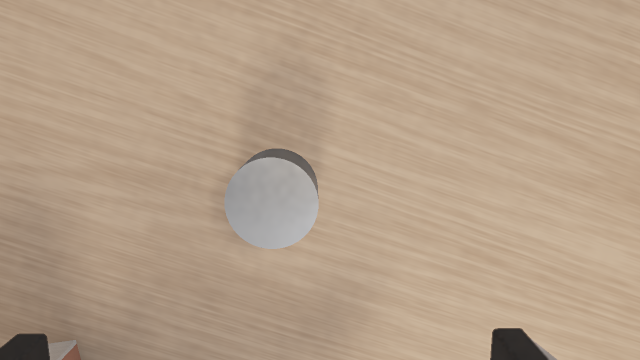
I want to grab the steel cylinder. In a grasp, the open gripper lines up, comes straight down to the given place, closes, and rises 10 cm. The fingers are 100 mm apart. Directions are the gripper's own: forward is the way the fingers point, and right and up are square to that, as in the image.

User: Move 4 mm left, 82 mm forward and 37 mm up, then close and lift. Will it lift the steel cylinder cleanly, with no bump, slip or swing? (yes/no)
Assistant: no
